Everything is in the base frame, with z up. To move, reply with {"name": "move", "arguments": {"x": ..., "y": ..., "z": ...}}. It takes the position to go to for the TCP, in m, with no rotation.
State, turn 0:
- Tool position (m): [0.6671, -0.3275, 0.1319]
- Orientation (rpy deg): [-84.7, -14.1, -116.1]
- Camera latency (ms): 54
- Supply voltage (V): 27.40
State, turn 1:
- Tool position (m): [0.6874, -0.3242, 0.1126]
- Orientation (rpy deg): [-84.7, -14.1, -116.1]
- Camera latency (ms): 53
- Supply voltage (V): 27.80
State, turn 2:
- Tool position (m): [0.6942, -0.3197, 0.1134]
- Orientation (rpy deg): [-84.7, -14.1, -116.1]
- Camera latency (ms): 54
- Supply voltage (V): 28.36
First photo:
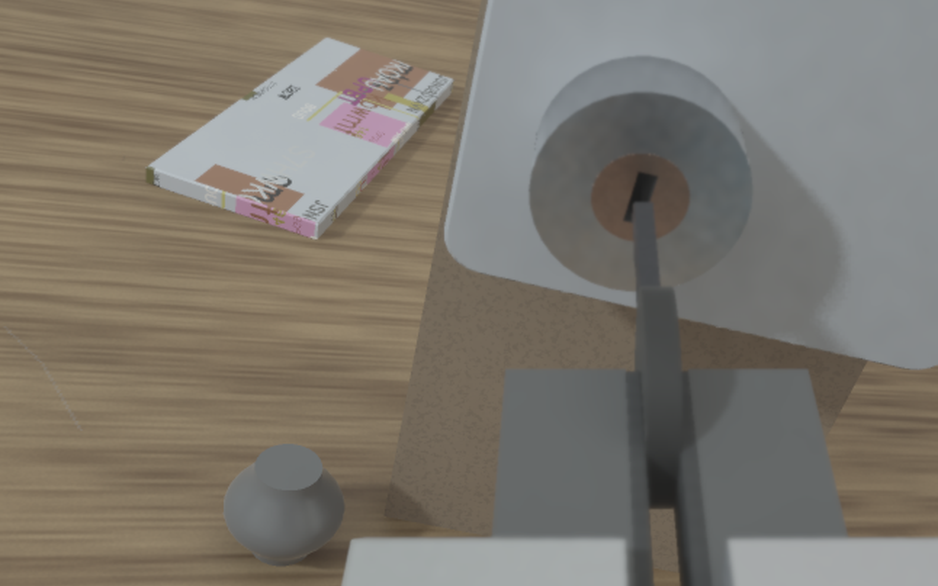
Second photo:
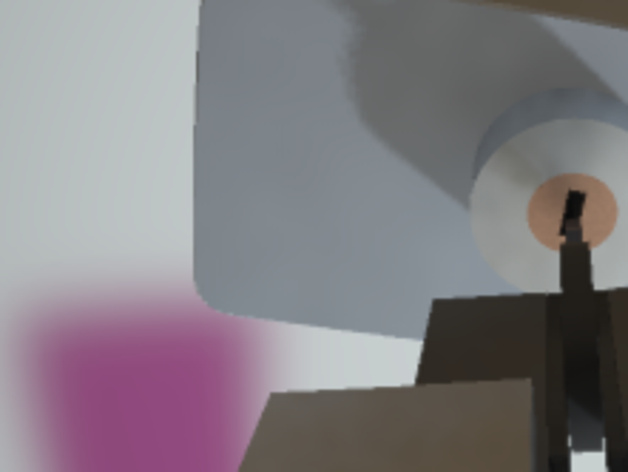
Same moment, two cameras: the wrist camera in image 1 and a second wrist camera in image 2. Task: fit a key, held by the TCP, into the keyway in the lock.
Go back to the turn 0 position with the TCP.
{"name": "move", "arguments": {"x": 0.6671, "y": -0.3275, "z": 0.1319}}
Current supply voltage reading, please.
28.36 V
